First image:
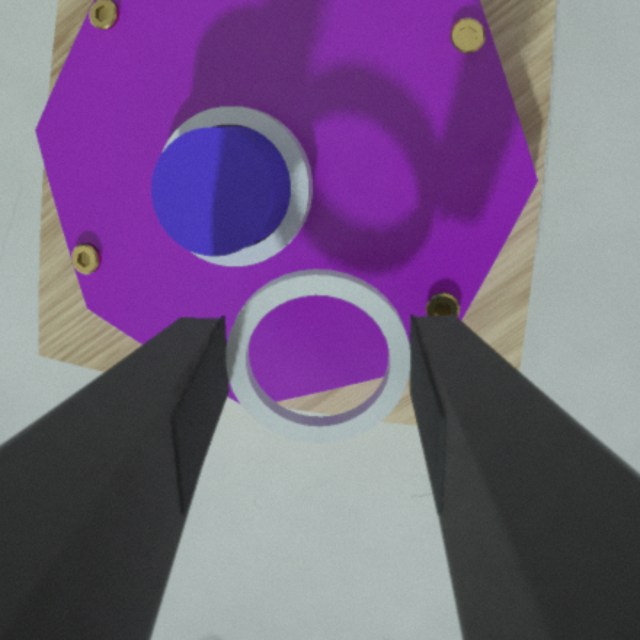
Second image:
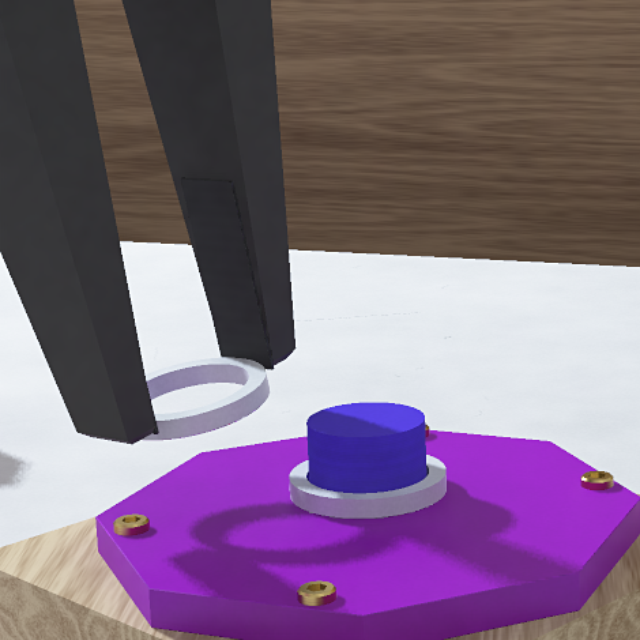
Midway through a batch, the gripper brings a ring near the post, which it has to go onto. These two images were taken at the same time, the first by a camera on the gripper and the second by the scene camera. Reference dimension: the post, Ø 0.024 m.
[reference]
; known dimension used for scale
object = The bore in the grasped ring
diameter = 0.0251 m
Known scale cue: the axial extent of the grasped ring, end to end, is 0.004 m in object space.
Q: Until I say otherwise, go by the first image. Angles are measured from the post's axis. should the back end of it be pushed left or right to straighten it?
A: left

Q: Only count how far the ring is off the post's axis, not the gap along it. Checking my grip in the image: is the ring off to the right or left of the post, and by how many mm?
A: Right, 20.7 mm

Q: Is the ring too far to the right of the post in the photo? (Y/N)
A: Y

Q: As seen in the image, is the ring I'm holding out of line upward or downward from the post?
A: downward

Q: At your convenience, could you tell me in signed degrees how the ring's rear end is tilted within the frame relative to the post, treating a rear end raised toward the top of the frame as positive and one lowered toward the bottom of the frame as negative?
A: -3°

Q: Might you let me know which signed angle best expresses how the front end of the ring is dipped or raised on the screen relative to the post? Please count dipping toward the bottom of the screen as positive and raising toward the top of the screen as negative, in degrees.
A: -3°
